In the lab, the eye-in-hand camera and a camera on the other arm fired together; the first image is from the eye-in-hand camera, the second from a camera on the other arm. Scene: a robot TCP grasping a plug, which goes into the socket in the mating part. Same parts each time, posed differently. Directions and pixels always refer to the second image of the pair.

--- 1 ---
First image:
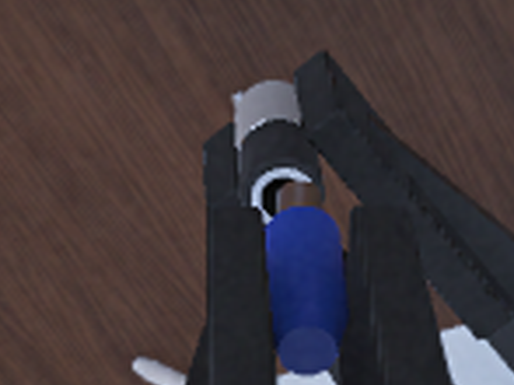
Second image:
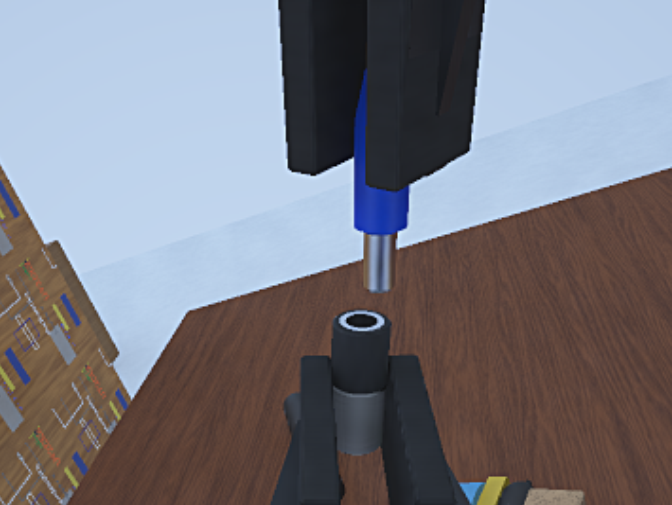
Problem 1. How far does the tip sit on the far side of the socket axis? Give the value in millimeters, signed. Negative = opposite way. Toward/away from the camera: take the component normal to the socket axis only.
+1.4

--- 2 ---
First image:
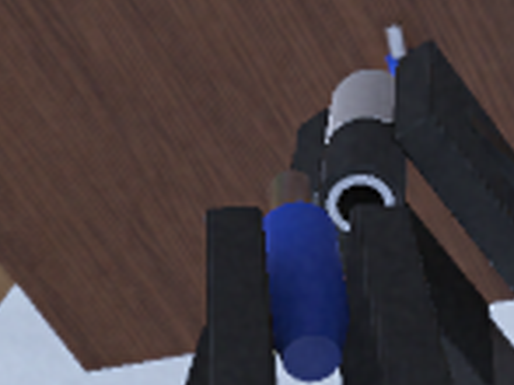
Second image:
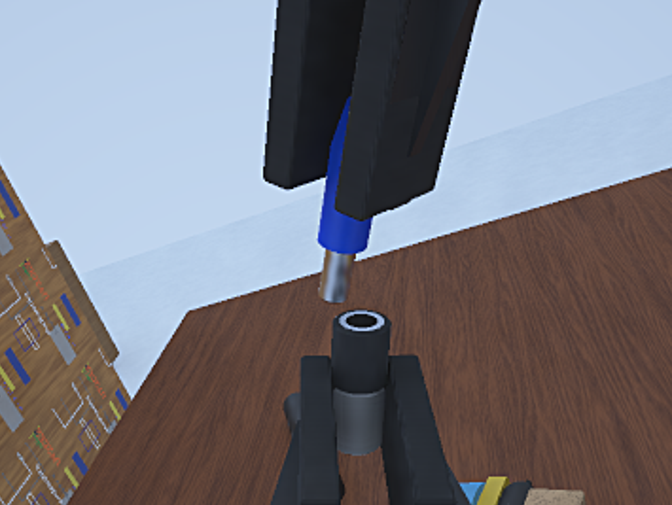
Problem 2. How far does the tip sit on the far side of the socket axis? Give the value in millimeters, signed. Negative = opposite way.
+6.7

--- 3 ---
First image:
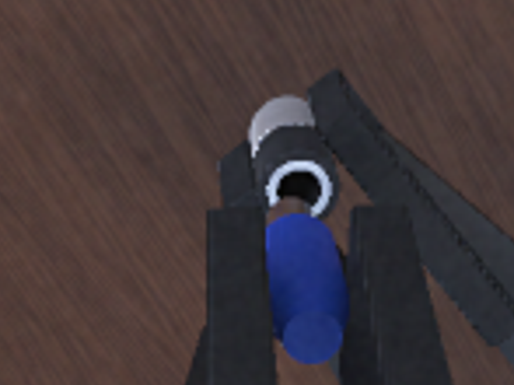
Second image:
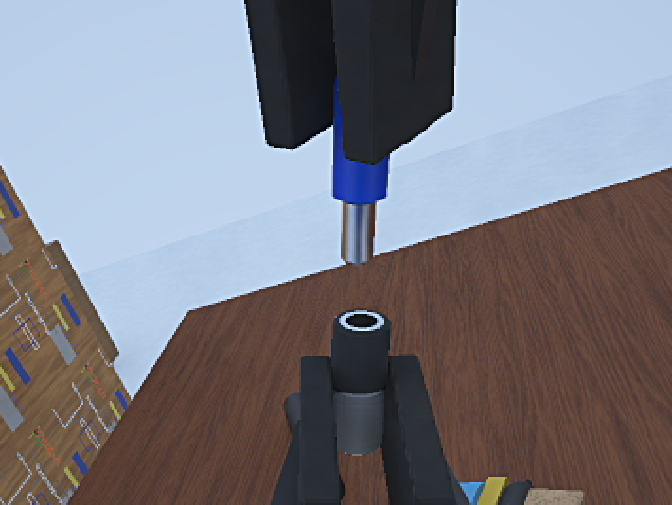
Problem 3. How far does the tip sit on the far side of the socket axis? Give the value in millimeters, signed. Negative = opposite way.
+1.2

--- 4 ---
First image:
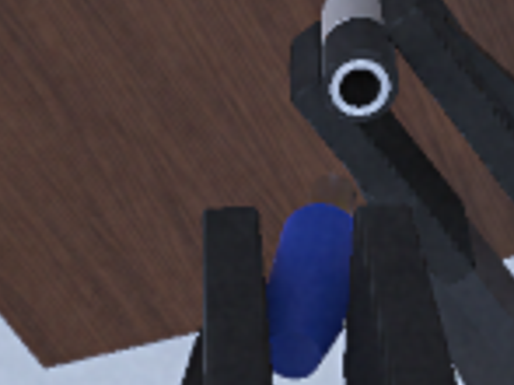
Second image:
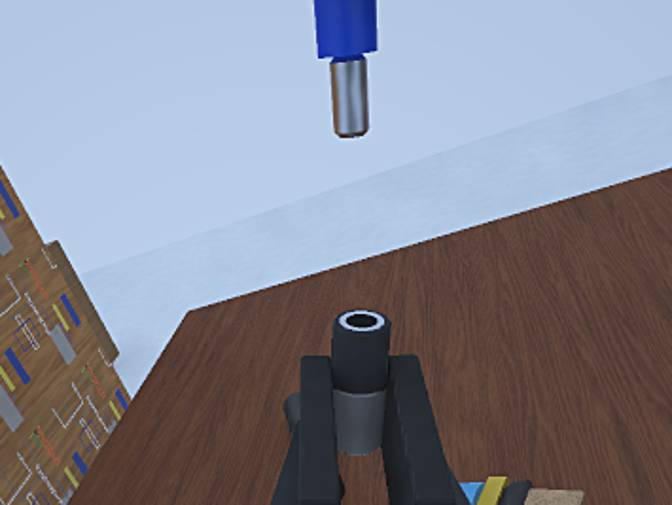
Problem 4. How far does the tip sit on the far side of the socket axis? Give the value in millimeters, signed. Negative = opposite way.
+2.3
